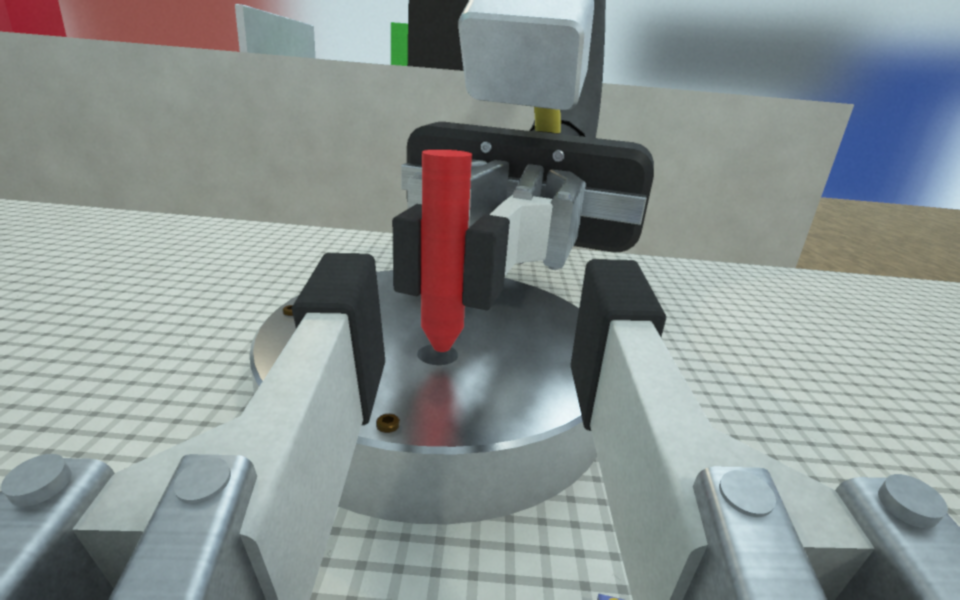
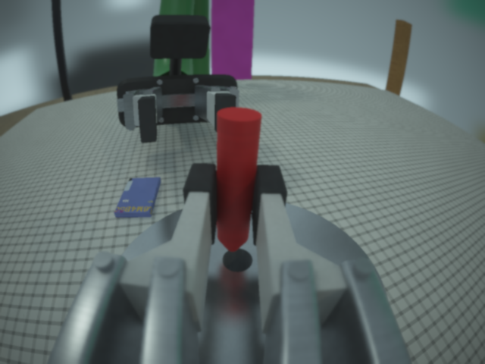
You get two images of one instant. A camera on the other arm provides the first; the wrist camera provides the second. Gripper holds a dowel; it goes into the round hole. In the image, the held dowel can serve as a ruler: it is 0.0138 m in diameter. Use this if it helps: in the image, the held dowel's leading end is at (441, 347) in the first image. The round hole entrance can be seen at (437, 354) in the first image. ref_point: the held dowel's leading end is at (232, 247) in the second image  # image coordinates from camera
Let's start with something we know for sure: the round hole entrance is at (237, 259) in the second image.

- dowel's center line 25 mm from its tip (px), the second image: (234, 206)
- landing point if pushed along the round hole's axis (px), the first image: (441, 360)
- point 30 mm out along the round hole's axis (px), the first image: (441, 272)
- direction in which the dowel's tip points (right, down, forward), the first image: [-0.05, 0.92, 0.40]
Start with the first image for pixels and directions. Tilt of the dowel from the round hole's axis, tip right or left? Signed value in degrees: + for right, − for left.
+1
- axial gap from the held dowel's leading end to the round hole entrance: 5 mm
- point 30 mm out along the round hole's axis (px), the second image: (239, 211)
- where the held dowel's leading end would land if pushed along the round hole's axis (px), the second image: (232, 253)
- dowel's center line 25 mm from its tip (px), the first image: (443, 276)
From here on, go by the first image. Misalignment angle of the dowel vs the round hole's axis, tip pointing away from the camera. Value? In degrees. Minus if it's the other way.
-1
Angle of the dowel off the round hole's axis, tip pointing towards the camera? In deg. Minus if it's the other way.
+1
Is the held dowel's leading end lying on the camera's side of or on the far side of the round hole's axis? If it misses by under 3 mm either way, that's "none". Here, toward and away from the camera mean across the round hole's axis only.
camera's side
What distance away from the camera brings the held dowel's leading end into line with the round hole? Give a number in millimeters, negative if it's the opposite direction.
+4
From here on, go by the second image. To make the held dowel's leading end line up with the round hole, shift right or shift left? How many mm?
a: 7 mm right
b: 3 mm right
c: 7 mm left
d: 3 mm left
b
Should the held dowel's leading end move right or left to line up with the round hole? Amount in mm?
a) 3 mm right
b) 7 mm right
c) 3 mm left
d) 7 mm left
a
